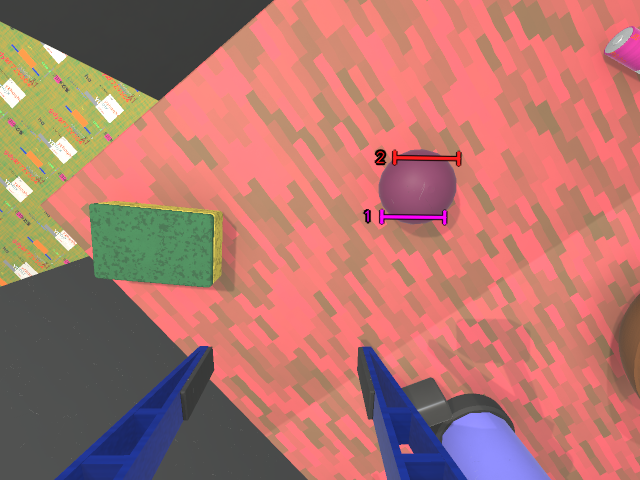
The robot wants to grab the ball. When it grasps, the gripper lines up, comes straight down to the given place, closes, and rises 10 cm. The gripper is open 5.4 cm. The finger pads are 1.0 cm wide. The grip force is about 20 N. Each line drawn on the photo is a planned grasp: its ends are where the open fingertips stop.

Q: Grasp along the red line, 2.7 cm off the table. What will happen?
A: A finger hits the ball on the way in.
